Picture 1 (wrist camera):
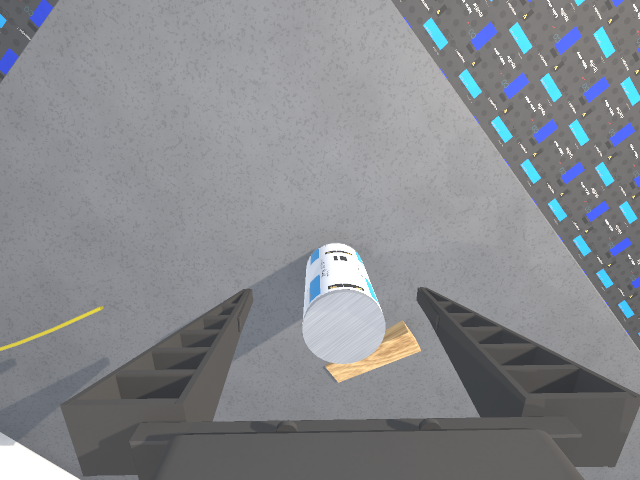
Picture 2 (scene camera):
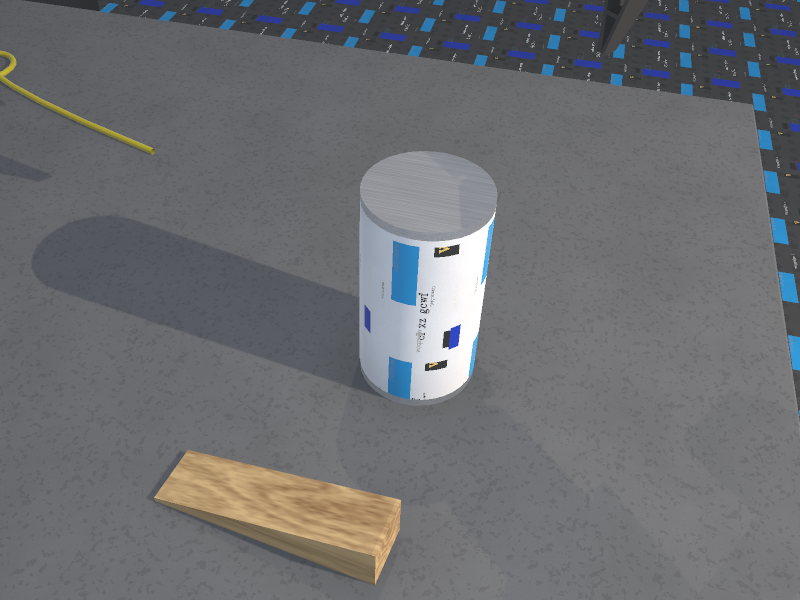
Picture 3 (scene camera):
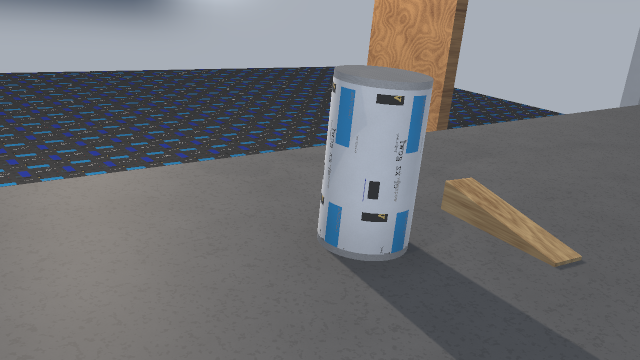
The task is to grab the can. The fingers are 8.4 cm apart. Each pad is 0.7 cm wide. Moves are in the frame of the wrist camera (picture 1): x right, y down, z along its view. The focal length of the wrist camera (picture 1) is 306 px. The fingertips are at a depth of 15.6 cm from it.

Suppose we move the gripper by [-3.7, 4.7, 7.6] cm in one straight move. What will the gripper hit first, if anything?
Nothing

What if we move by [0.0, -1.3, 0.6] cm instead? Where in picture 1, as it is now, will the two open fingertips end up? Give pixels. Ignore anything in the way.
[255, 267] and [413, 266]

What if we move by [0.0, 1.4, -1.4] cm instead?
[246, 331] and [426, 329]

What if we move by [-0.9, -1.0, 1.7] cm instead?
[244, 272] and [391, 271]

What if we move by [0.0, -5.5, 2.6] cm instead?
[262, 194] and [403, 194]
